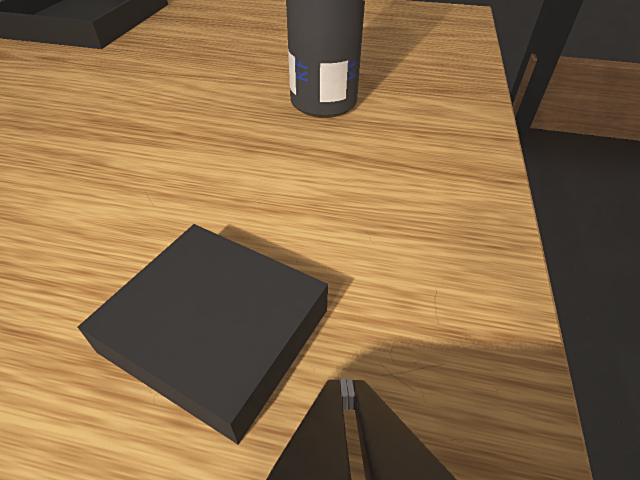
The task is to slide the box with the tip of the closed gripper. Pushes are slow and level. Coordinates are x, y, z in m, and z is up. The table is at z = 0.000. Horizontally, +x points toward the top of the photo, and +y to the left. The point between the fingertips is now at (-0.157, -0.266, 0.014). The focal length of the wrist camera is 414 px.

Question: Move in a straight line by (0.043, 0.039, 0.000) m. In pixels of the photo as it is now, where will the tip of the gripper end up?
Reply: (254, 292)

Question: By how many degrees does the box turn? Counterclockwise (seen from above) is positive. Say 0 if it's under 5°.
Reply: 20

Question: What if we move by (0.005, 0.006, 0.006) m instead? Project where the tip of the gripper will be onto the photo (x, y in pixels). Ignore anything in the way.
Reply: (330, 364)

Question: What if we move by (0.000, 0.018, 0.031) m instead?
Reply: (294, 341)
